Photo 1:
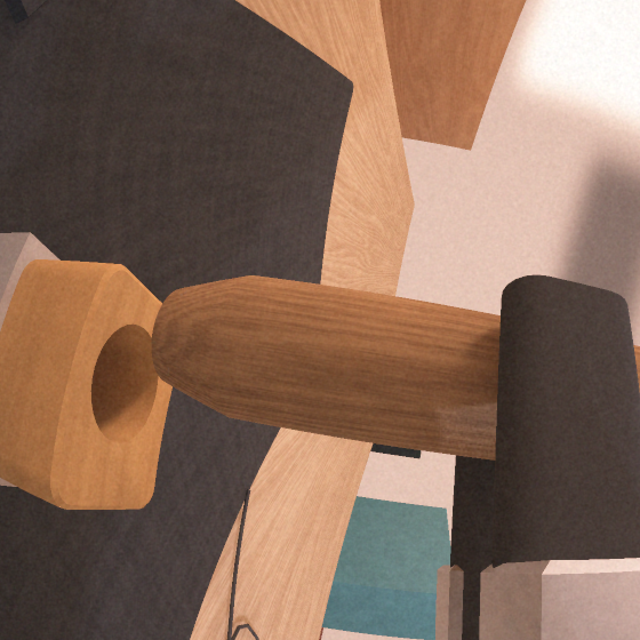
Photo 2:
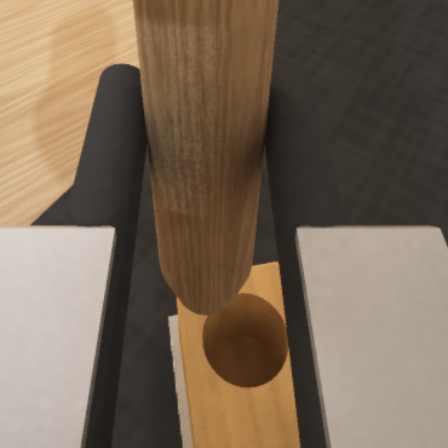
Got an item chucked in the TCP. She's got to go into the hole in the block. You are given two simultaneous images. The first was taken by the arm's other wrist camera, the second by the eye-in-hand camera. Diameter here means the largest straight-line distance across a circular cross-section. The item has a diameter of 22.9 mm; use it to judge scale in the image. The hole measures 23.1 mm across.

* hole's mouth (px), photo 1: x=127, y=384
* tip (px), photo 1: x=177, y=336
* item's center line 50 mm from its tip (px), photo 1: x=462, y=382
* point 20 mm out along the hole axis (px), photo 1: x=206, y=401
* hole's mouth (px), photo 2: x=245, y=337
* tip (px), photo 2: x=206, y=282
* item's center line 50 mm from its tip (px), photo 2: x=205, y=160
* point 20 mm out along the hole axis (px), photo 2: x=248, y=301
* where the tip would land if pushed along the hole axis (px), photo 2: x=206, y=311
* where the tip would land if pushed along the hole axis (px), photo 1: x=115, y=326
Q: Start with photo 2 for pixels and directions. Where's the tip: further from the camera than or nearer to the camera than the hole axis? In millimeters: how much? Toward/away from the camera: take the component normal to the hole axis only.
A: further, 5.8 mm
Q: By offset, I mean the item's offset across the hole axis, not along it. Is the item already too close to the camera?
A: No
